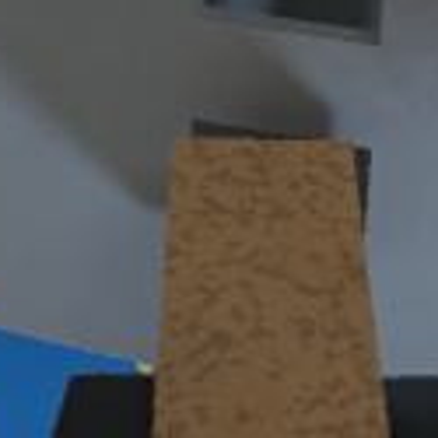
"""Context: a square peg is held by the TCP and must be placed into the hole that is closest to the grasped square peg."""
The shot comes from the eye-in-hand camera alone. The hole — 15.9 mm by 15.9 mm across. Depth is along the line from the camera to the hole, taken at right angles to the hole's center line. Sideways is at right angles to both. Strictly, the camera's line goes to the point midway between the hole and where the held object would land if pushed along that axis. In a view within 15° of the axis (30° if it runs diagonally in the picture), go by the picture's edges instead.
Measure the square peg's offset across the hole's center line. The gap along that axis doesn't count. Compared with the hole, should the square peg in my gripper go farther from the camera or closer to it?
It should go farther from the camera.
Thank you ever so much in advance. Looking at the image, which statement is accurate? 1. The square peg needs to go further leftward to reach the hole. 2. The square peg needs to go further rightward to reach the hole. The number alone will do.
2
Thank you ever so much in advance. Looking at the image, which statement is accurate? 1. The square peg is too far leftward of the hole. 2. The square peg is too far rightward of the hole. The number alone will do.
1
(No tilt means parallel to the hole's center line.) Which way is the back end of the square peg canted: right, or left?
It's canted right.
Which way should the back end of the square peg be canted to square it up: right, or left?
It should be canted left.
